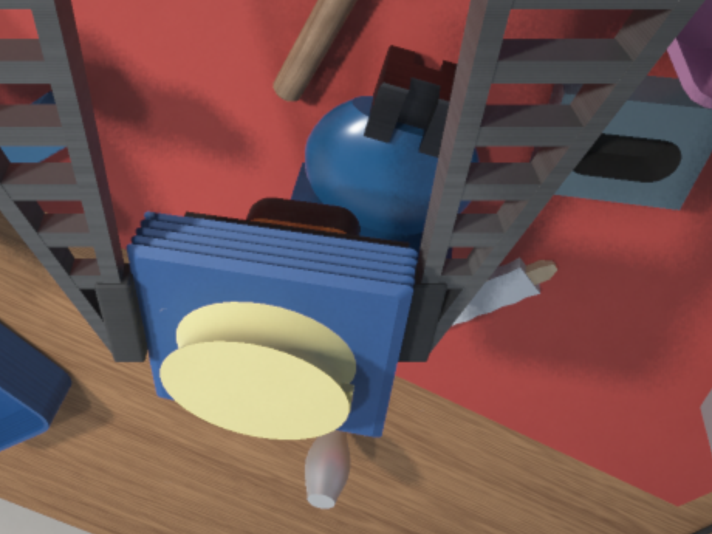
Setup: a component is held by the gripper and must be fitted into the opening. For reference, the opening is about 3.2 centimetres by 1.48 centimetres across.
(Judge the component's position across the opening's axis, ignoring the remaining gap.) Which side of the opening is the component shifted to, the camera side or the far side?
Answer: The camera side, 22 mm.
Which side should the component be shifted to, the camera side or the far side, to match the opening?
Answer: The far side, 22 mm.
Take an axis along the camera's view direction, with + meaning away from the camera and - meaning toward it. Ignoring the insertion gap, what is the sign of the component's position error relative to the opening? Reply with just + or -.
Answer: -
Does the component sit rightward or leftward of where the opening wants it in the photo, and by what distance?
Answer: Leftward, 84 mm
